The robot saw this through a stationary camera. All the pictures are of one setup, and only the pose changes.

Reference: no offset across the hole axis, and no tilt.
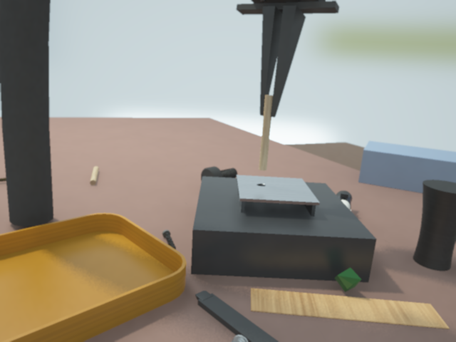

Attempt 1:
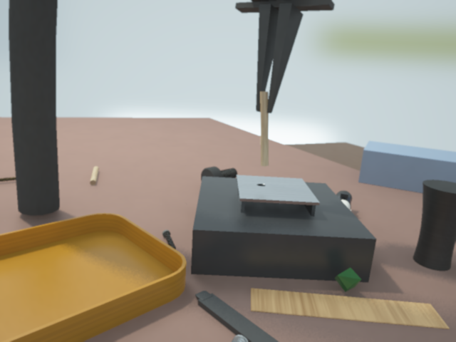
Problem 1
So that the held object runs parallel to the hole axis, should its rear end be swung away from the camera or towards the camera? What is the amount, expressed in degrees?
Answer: Towards, 2 degrees
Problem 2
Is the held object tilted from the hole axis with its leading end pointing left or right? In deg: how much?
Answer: Right, 5 degrees
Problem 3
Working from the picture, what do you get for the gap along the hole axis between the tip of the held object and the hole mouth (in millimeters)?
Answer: 18.9 mm

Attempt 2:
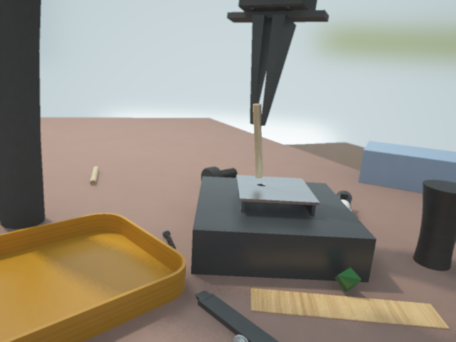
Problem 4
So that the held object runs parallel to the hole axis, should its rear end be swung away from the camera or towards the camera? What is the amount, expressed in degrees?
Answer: Away, 5 degrees
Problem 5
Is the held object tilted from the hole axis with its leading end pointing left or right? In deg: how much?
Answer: Right, 6 degrees
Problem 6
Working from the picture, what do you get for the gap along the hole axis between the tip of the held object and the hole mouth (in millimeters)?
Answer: 8.1 mm

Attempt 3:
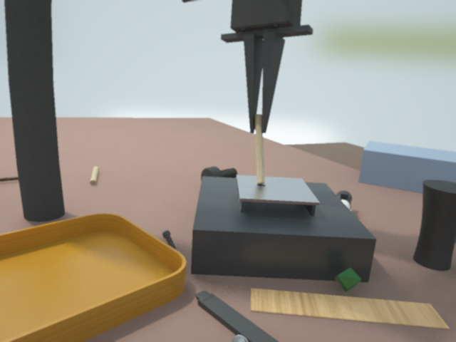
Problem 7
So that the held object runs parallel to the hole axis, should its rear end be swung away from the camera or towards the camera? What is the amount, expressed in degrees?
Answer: Towards, 28 degrees
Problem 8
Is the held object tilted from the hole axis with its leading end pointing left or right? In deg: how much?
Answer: Right, 7 degrees
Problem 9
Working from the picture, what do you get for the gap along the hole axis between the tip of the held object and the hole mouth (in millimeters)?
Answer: 2.1 mm

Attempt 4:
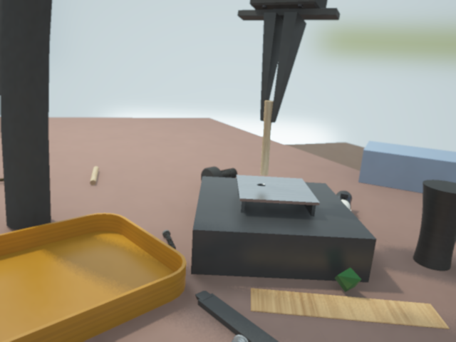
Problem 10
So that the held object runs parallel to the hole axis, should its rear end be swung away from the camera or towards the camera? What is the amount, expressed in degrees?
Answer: Away, 2 degrees
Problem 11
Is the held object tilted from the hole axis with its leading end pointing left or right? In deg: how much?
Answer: Right, 1 degree
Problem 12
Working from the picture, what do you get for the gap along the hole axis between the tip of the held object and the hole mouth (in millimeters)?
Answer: 11.0 mm

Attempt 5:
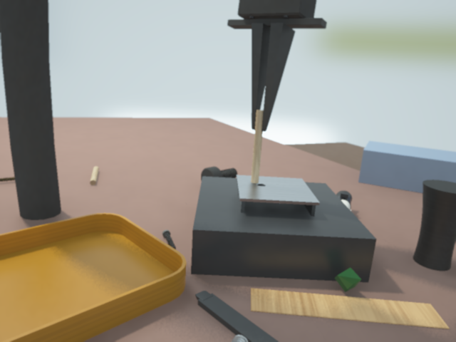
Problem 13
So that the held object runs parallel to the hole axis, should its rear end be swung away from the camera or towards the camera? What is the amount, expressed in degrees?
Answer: 0 degrees
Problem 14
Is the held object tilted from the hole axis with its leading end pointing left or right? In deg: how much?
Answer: 0 degrees
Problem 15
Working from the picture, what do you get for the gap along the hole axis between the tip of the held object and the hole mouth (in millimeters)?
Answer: 1.1 mm

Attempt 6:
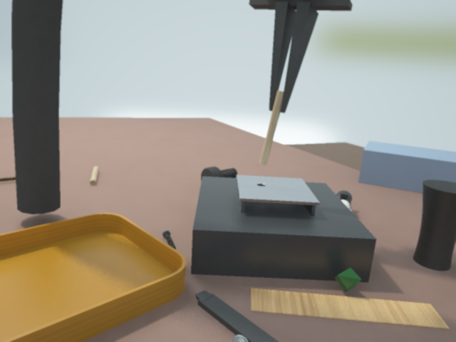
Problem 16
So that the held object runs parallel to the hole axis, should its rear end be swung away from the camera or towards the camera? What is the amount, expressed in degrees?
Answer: Towards, 3 degrees
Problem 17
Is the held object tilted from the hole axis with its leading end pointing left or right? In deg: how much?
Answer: Left, 9 degrees
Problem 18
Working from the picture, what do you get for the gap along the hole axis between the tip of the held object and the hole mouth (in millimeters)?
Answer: 21.0 mm
